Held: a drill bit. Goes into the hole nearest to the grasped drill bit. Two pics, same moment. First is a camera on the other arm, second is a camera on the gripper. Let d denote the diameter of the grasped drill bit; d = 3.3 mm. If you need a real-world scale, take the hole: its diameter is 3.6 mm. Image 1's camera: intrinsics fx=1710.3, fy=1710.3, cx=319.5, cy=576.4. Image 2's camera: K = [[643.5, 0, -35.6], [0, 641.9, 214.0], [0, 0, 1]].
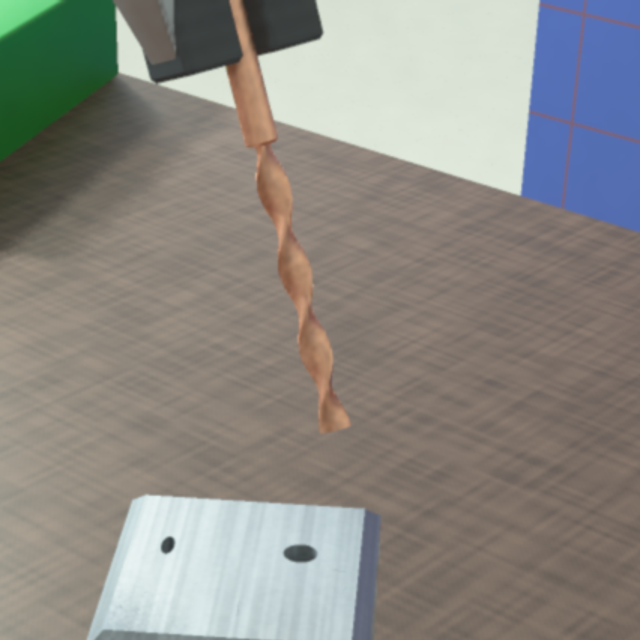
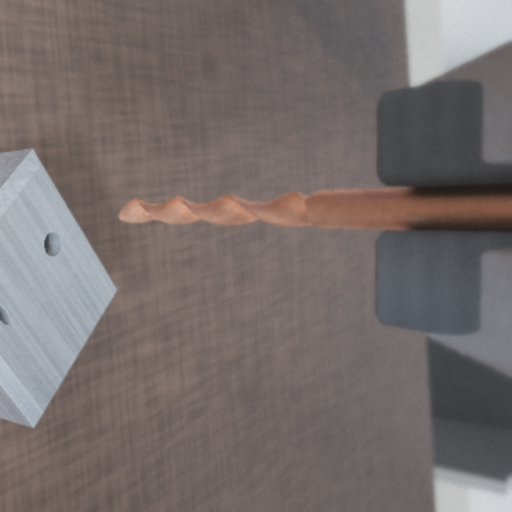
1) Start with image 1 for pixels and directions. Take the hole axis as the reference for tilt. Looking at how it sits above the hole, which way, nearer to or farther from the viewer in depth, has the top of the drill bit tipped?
Away from the viewer
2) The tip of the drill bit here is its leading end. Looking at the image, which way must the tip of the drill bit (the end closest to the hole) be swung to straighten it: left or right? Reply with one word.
left
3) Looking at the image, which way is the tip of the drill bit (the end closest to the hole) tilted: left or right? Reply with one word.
right
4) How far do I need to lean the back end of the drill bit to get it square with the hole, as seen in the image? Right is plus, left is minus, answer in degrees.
16°
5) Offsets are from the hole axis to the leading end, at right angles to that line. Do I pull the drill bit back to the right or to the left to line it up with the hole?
left
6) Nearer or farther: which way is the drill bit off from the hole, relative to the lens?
Farther
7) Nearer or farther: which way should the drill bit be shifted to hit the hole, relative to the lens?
Nearer
